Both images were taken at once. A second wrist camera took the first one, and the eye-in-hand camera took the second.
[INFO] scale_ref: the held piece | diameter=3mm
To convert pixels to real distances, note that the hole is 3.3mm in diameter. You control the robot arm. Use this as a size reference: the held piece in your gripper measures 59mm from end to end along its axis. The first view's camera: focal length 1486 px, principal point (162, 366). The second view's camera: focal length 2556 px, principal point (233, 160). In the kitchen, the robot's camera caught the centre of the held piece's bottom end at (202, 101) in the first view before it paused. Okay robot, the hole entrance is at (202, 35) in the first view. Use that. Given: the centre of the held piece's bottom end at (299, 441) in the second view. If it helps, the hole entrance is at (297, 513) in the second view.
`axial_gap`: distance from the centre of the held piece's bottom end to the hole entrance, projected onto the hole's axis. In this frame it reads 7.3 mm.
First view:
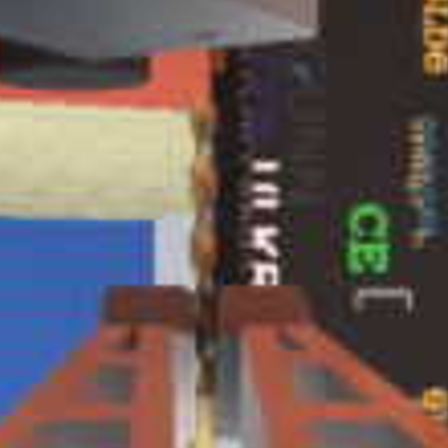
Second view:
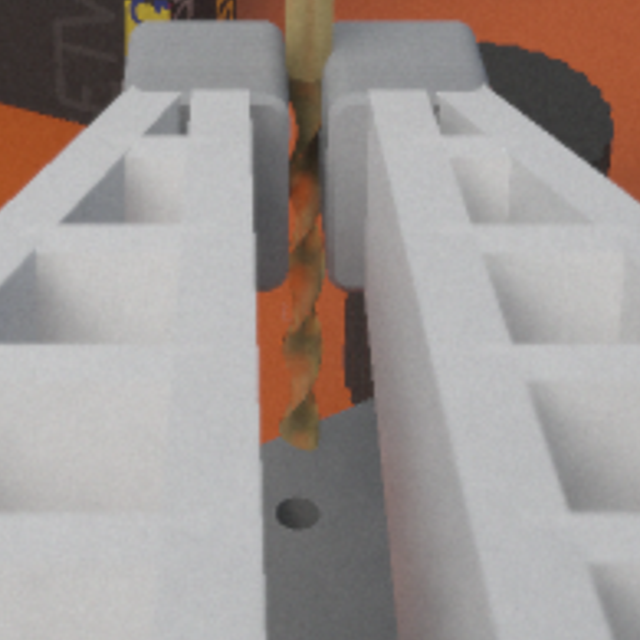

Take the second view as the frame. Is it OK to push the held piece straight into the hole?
Yes. It's lined up and straight, so guide it straight in.
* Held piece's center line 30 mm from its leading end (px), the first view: (201, 370)
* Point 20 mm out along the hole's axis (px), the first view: (202, 215)
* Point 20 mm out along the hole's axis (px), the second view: (302, 306)
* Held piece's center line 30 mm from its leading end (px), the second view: (307, 102)
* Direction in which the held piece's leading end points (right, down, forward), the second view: [0.00, 0.80, 0.61]
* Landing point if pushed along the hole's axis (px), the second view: (297, 513)
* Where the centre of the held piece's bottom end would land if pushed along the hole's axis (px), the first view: (202, 35)
